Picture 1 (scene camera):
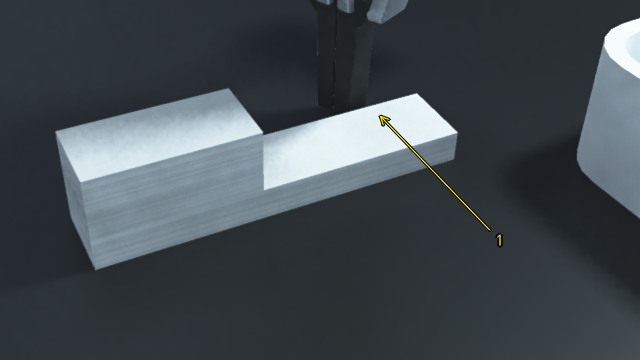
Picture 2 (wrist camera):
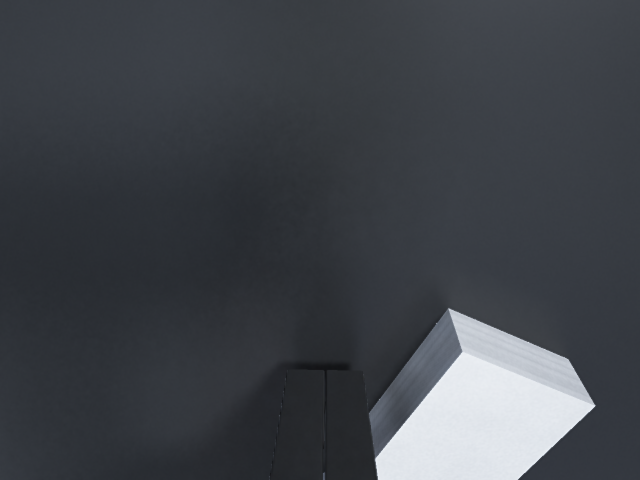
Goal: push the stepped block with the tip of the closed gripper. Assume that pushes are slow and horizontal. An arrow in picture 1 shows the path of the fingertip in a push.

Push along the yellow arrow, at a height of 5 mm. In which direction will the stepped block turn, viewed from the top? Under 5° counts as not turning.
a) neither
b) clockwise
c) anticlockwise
c
